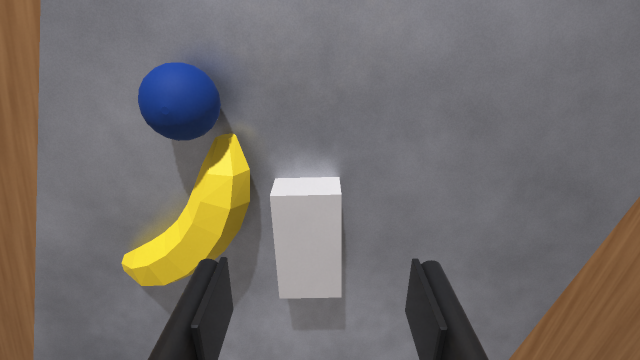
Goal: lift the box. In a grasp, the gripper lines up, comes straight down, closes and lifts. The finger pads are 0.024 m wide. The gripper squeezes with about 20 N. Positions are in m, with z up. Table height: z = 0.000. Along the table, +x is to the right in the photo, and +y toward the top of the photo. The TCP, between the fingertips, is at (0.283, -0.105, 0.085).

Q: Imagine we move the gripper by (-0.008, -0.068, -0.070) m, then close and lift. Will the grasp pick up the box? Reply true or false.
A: true

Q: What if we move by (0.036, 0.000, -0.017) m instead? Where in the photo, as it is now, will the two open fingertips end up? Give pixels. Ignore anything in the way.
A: (330, 255) and (488, 256)

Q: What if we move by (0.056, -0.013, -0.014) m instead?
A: (379, 287) and (533, 288)
